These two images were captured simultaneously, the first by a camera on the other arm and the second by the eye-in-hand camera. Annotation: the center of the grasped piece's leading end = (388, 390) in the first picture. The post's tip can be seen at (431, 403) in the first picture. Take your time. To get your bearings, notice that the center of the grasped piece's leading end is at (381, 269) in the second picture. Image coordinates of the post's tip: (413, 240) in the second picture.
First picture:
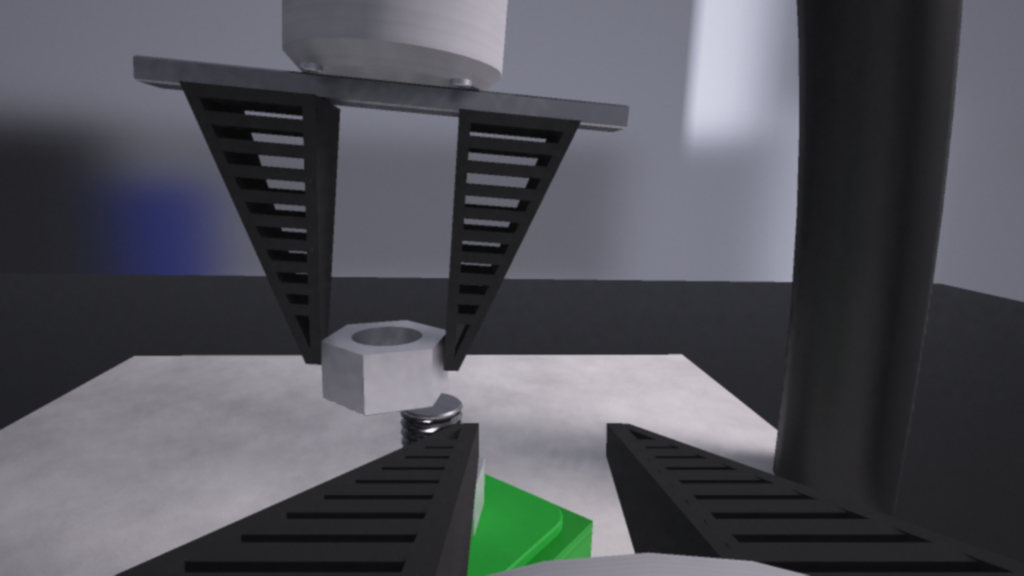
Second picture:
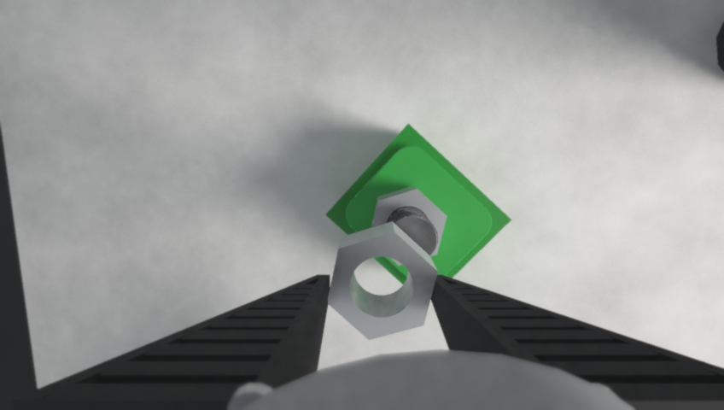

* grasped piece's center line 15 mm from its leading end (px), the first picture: (387, 342)
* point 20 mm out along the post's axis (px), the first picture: (431, 343)
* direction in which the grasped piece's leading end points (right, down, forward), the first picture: [-0.03, 0.98, 0.21]
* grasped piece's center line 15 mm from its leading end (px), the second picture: (381, 285)
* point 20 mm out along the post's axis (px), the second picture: (419, 255)
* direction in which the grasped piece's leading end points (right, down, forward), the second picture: [0.06, -0.13, 0.99]
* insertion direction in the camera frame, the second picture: [0.06, -0.13, 0.99]
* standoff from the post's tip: 0.008 m
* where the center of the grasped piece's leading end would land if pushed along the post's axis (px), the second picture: (380, 262)
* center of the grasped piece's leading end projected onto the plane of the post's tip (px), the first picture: (388, 415)
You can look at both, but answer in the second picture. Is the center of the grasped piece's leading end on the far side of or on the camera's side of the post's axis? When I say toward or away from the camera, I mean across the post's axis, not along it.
far side
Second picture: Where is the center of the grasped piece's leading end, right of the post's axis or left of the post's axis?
left
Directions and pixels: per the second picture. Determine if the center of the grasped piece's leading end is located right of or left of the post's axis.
left
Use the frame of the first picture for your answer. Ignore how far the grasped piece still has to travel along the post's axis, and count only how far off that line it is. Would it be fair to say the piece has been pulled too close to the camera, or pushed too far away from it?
pulled
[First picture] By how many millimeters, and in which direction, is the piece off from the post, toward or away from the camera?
8 mm toward the camera
